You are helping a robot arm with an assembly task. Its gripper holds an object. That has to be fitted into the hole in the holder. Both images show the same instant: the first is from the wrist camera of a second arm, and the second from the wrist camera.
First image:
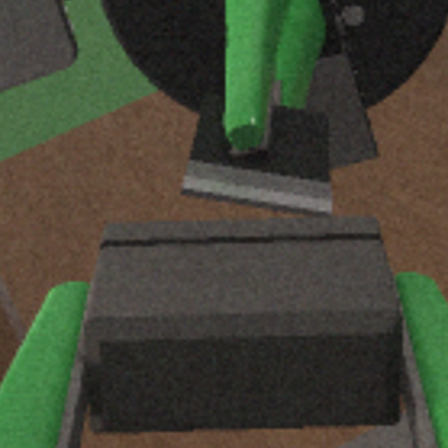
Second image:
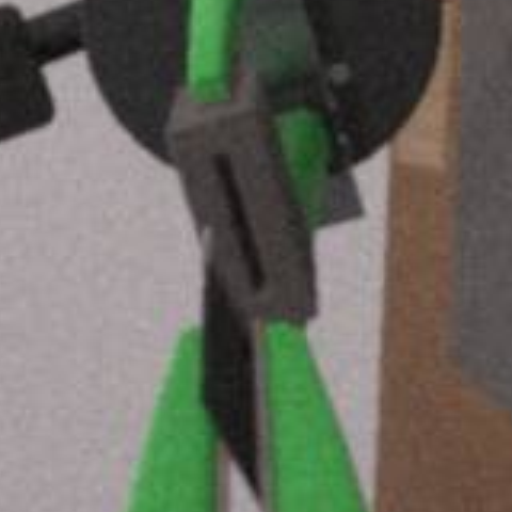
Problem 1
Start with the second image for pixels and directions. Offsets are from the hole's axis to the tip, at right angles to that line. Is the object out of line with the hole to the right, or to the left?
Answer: right
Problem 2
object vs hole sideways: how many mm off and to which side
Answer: 0.7 mm, right
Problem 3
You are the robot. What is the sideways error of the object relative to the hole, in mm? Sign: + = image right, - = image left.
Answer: +0.7 mm
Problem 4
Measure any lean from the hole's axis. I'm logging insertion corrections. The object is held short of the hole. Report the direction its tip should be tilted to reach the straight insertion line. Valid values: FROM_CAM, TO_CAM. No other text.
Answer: FROM_CAM
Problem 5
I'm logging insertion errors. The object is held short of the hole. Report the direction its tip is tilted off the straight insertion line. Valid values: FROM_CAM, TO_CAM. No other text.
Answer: TO_CAM
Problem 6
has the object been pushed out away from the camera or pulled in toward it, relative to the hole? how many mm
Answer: pushed out away from the camera, 1.9 mm
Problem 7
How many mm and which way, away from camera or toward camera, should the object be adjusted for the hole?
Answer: 1.9 mm toward the camera.
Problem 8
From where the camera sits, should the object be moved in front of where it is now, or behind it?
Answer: in front
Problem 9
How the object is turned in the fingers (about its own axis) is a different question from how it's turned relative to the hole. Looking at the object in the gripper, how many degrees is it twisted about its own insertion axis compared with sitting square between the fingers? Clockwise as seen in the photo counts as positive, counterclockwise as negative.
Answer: -26°
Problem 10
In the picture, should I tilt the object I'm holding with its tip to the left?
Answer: No
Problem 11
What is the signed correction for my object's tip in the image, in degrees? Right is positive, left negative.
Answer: 3°
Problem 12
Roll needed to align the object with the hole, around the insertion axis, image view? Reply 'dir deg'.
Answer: cw 10
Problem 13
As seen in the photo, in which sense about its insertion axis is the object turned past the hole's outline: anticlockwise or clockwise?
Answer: anticlockwise
